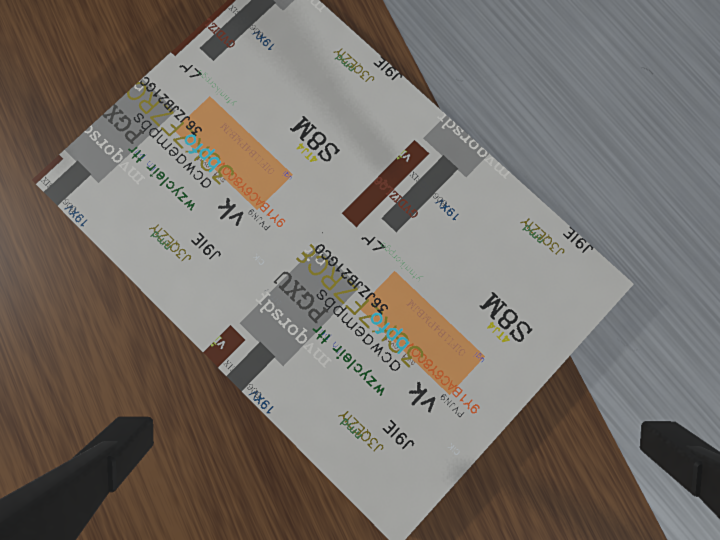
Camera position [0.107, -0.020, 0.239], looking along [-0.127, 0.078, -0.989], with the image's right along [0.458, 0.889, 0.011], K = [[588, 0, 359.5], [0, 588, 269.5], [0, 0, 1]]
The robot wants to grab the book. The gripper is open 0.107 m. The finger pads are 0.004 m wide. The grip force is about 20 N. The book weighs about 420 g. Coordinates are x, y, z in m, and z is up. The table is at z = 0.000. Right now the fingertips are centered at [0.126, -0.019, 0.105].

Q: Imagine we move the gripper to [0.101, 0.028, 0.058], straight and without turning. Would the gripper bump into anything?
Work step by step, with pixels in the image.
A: Path of the gripper's tip: [397, 433] to [480, 270]
Height above the table: 0.105 m to 0.058 m
Nothing is in the way.
Answer: No.

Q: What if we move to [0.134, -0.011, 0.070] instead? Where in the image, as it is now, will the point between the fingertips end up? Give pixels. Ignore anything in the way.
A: [427, 429]

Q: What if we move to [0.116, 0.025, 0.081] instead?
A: [515, 312]

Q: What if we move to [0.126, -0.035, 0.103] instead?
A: [330, 467]

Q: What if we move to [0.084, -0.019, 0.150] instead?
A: [293, 223]

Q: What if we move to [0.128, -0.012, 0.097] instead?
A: [424, 423]

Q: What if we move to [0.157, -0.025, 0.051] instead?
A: [414, 515]

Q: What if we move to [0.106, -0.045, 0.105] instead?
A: [247, 406]

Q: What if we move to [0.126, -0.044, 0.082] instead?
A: [303, 468]
